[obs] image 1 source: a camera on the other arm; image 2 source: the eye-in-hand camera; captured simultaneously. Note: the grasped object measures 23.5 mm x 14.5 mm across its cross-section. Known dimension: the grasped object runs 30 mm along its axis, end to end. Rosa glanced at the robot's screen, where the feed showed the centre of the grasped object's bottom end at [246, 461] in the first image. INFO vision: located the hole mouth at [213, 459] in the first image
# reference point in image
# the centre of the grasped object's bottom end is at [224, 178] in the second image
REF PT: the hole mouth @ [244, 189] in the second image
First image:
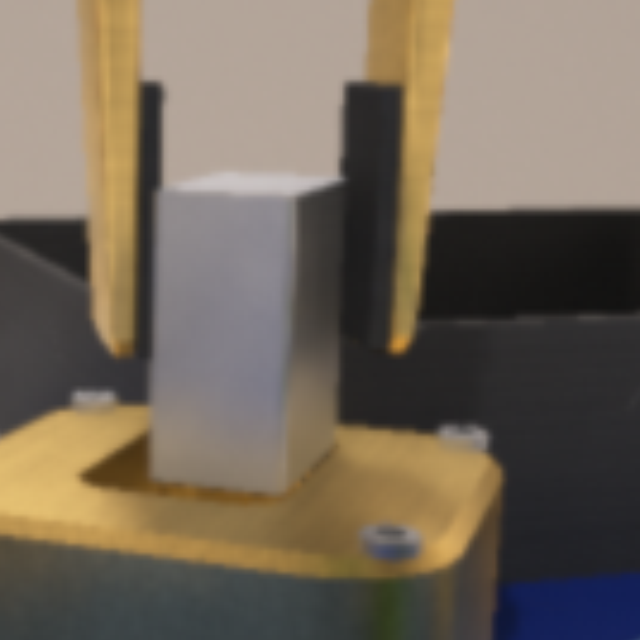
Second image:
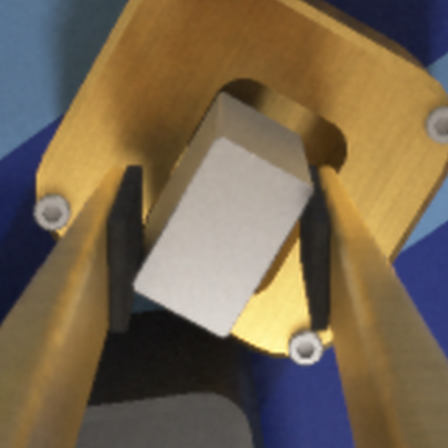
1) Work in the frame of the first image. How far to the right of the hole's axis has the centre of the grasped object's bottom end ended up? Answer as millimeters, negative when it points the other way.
3.5

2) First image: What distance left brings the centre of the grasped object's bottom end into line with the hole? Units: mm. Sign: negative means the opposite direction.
3.5

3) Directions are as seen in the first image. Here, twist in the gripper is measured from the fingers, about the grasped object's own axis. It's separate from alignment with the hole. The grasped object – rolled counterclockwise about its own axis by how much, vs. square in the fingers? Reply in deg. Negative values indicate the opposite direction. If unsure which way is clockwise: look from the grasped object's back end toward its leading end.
-30

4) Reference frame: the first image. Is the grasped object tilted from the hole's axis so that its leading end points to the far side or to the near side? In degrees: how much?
0°

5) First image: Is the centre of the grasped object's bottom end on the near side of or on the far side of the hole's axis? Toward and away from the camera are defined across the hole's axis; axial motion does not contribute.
Near side

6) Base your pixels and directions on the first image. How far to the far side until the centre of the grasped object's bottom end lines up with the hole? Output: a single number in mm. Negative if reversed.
1.1

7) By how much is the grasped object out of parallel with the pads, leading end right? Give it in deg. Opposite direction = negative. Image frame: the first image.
0
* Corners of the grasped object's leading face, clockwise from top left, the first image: [146, 481], [214, 431], [336, 444], [282, 497]
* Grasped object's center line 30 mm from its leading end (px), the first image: [255, 184]
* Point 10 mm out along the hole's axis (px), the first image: [216, 370]
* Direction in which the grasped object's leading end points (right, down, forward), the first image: [-0.01, 0.98, 0.22]
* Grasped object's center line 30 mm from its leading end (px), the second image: [221, 239]
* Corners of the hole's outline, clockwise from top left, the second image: [231, 66], [359, 138], [257, 307], [131, 240]
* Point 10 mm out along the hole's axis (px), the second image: [245, 208]
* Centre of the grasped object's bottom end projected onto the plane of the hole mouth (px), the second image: [224, 178]
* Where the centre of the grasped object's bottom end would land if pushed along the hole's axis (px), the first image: [246, 463]

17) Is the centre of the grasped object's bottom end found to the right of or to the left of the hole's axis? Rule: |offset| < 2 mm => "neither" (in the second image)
Left

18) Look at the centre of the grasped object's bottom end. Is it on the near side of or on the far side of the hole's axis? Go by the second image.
Near side

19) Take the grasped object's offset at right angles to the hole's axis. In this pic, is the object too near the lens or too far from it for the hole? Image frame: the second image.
Too near
